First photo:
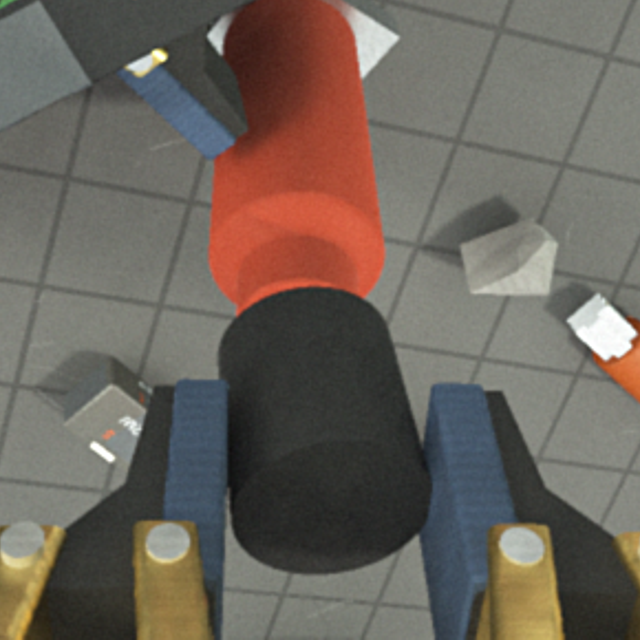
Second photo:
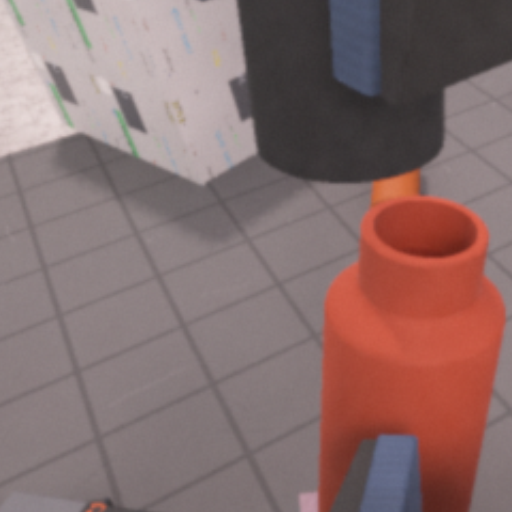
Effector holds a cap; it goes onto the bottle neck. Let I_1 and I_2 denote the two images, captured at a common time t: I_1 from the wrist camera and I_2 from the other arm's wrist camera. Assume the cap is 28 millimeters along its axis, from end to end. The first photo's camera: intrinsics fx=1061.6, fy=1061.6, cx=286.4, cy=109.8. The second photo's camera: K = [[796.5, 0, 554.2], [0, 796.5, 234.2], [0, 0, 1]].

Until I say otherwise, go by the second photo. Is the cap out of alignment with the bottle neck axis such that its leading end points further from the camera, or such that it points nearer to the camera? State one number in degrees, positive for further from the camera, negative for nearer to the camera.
-2
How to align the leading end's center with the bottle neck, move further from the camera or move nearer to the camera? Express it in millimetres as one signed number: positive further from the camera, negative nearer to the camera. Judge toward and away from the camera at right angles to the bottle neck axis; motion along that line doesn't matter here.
13
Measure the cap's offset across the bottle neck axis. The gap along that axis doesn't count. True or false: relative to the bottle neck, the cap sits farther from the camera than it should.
False
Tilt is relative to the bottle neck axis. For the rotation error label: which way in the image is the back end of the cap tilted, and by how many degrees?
Left, 6°
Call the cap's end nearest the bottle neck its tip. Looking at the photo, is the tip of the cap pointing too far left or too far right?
It's pointing too far right.
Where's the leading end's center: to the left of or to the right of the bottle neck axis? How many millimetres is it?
12 mm left
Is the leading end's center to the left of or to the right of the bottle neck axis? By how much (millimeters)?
12 mm left
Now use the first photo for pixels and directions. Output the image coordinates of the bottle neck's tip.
(299, 326)
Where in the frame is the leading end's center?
(304, 351)
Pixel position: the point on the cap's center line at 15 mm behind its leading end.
(318, 431)
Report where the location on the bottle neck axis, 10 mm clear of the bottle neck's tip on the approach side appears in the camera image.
(301, 370)
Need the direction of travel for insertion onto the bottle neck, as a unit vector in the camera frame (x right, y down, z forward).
[-0.02, -0.57, 0.82]
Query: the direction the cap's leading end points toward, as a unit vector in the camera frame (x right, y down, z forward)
[-0.11, -0.53, 0.84]
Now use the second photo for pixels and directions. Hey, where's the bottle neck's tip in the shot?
(426, 227)
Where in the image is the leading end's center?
(352, 141)
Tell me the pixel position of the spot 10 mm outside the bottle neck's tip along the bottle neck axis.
(432, 177)
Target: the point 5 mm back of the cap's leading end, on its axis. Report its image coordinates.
(350, 108)
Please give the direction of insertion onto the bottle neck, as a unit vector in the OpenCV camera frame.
[-0.18, 0.83, 0.53]
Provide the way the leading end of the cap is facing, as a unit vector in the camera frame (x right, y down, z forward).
[-0.07, 0.85, 0.52]
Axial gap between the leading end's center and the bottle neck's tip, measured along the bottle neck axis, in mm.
22 mm
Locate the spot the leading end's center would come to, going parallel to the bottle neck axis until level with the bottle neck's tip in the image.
(346, 267)
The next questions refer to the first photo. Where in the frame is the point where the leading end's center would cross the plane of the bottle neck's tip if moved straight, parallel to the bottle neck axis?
(300, 249)
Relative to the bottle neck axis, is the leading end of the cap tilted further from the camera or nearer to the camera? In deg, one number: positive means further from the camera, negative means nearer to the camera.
2
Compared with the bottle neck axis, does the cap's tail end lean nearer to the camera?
yes
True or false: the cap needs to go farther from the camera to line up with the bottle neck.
True
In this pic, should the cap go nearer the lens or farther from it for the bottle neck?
Farther
